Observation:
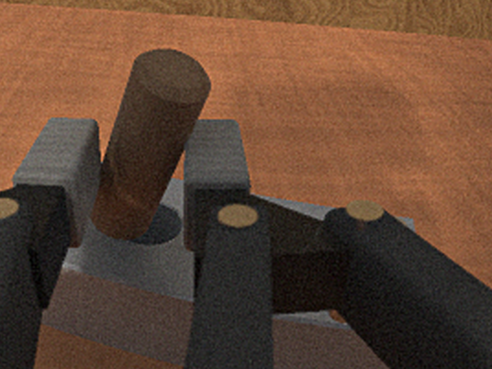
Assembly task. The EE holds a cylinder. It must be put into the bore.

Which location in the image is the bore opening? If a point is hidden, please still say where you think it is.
(147, 221)
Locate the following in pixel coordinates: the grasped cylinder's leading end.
(118, 217)
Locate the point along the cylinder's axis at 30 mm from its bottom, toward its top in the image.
(160, 108)
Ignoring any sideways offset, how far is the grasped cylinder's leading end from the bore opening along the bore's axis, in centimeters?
0.17 cm
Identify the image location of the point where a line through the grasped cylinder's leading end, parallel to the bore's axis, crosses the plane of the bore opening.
(118, 224)
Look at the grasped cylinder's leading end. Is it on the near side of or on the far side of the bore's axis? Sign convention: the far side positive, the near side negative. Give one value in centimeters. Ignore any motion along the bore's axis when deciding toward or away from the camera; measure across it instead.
-0.15
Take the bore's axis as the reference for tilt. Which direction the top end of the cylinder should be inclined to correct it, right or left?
It should be inclined to the left.
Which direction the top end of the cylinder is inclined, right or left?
It is inclined to the right.
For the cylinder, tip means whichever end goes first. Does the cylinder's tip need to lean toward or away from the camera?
It needs to lean toward the camera.
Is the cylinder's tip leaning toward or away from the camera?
It's leaning away from the camera.
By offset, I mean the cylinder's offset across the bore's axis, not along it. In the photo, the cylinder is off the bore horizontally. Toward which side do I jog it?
The right side
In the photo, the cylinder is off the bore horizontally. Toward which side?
The left side
